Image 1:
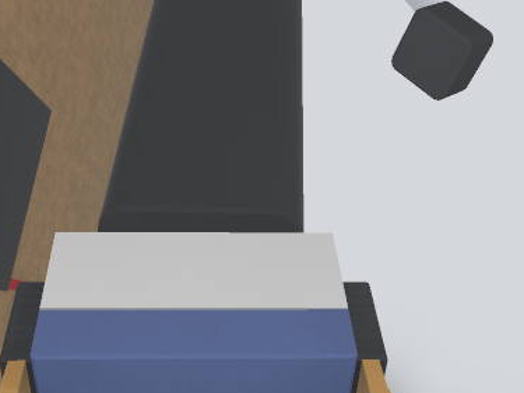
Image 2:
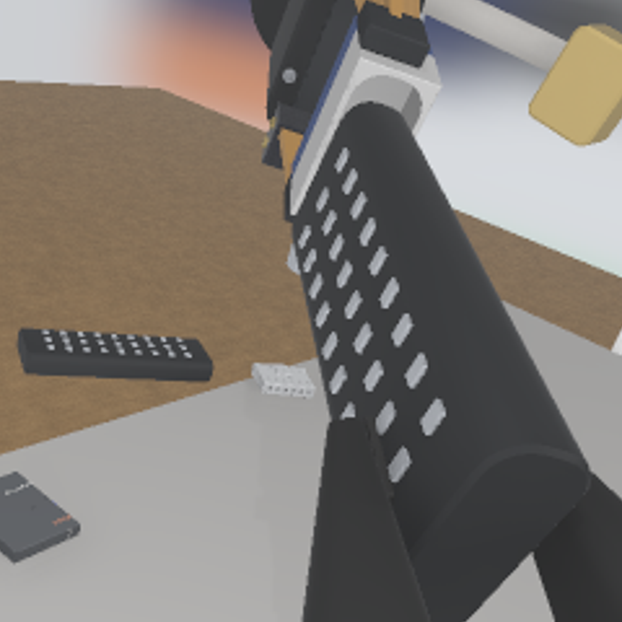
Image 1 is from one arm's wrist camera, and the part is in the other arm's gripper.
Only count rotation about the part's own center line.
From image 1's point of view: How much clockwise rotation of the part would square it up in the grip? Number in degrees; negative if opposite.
+19.1
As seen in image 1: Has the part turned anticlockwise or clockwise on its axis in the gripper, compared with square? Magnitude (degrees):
anticlockwise, 19.1°
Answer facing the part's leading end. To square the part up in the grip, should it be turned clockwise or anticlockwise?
clockwise
